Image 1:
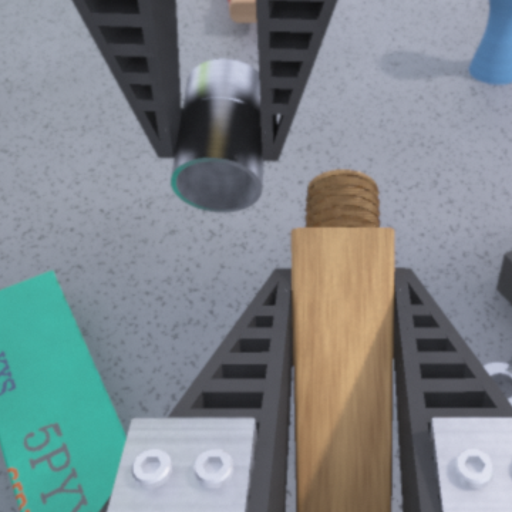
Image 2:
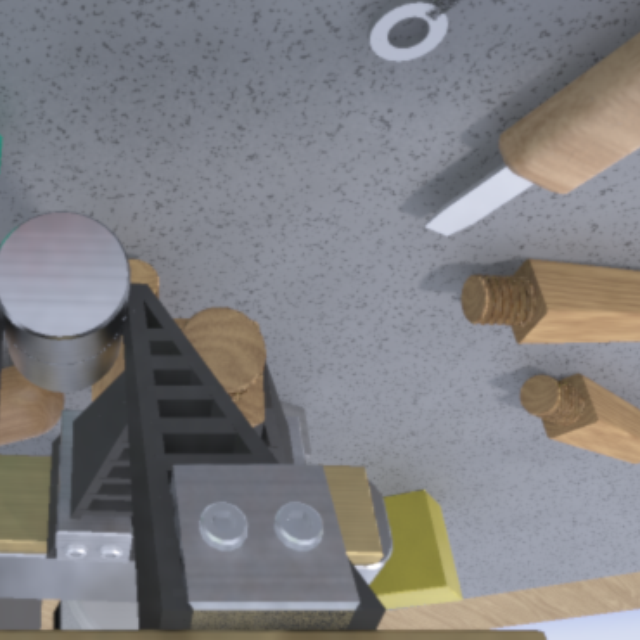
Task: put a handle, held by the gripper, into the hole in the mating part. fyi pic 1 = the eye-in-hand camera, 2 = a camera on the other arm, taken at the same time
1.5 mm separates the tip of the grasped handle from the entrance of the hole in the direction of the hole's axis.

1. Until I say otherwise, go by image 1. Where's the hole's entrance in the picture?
(216, 186)
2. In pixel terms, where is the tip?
(342, 189)
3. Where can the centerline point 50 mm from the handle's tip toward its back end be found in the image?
(343, 420)
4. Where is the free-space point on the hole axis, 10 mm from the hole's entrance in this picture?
(212, 224)
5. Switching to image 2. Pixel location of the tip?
(222, 348)
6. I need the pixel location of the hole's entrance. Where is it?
(64, 336)
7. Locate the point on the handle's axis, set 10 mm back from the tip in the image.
(213, 362)
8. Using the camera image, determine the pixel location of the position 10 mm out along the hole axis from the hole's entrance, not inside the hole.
(65, 352)
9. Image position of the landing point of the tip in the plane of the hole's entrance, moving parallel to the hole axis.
(223, 345)
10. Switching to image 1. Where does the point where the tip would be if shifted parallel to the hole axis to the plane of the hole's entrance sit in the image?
(342, 183)
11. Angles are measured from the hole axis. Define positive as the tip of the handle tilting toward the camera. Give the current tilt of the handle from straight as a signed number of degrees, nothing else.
2
